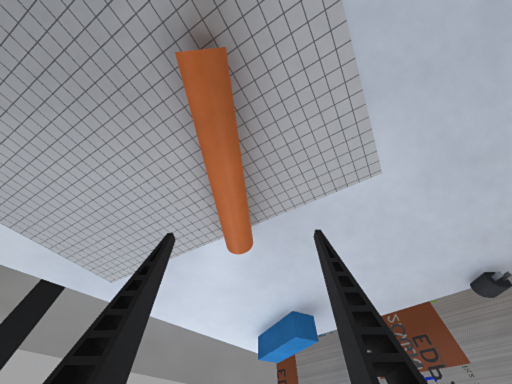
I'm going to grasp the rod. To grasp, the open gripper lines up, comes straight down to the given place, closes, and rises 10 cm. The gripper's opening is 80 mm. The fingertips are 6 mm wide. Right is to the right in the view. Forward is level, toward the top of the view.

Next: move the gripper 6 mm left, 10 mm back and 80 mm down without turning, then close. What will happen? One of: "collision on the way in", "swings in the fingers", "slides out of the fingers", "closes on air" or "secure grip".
secure grip

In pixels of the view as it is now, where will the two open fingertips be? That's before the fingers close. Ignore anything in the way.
(198, 176) and (285, 174)

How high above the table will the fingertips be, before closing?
12 mm
